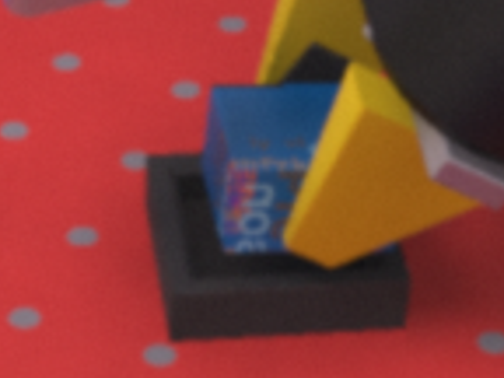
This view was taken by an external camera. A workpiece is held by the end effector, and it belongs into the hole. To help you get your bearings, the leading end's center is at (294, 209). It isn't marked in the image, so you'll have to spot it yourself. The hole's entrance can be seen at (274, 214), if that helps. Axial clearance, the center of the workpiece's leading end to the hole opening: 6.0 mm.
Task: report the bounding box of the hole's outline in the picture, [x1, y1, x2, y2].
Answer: [176, 157, 377, 273]
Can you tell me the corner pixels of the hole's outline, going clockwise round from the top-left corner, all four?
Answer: (176, 167), (347, 157), (377, 263), (197, 273)
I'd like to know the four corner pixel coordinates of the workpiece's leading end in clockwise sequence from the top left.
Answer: (205, 169), (358, 168), (388, 251), (227, 252)
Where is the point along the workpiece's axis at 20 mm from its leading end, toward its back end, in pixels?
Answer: (306, 128)
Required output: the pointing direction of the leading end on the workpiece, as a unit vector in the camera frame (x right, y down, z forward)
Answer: [-0.01, 0.76, 0.66]
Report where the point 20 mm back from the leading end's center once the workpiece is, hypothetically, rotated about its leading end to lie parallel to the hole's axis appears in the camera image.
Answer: (301, 133)
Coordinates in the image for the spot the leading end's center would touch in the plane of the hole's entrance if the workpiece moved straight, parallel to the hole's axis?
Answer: (292, 231)
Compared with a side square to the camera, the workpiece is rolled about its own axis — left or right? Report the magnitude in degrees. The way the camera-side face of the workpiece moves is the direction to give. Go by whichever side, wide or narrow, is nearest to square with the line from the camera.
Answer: right, 13°
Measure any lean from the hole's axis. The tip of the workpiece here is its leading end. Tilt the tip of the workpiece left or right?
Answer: Right
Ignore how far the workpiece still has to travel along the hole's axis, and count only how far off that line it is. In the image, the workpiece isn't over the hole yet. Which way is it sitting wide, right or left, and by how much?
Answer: Right, 4.3 mm
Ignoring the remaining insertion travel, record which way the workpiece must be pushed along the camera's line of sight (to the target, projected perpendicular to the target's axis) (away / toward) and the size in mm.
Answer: Away, 5.9 mm
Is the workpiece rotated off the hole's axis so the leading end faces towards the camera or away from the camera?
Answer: towards
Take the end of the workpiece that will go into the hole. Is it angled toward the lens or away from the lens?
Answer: Toward the lens
